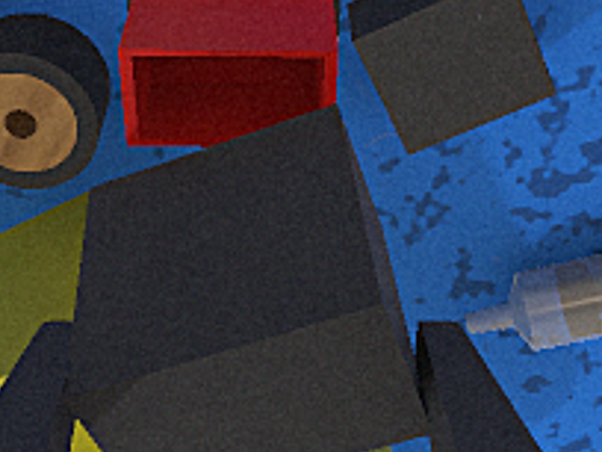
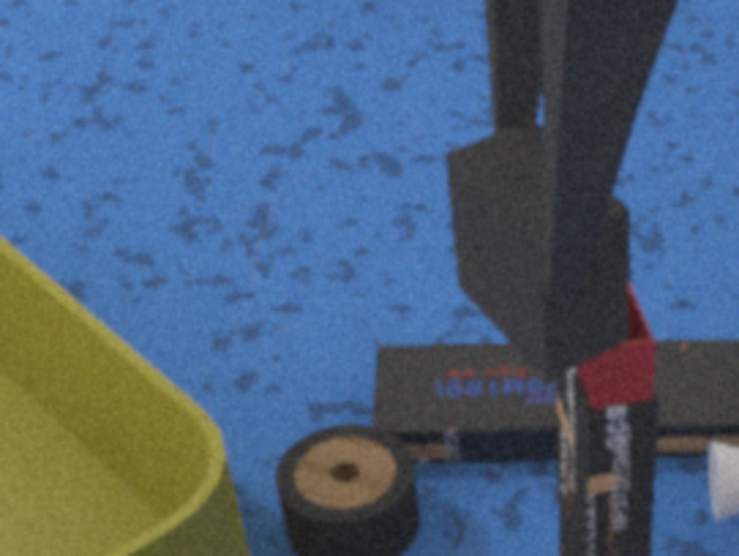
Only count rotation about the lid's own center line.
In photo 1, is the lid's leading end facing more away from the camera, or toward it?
Away
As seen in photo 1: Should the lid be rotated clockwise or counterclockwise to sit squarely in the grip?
Clockwise
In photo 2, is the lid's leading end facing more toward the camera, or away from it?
Away
